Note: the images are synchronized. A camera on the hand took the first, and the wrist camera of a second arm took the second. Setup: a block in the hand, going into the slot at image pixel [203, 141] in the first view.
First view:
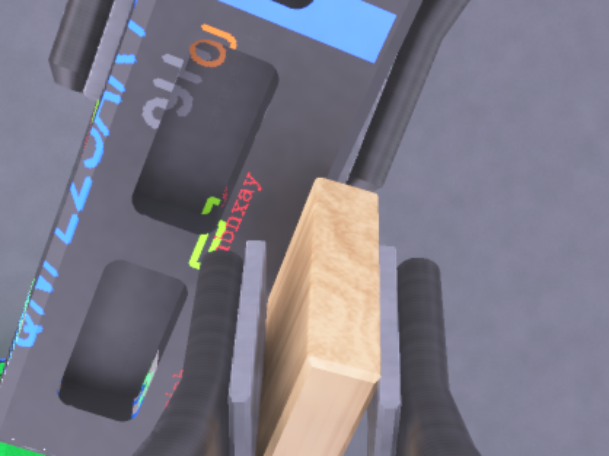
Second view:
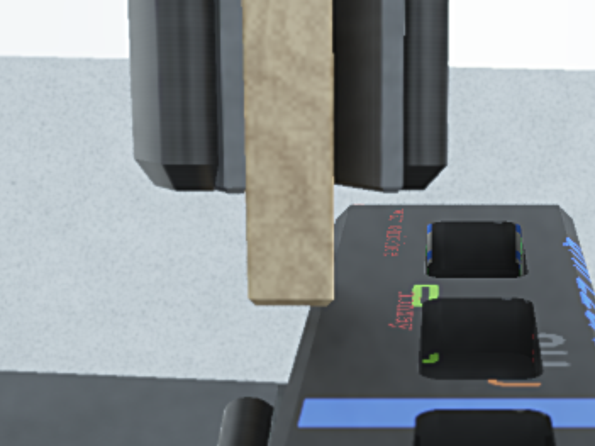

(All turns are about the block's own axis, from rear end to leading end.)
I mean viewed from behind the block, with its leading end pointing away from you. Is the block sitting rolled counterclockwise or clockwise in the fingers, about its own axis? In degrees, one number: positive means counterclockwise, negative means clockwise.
-17
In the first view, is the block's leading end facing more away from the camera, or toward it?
away
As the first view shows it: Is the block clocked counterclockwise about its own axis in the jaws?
no
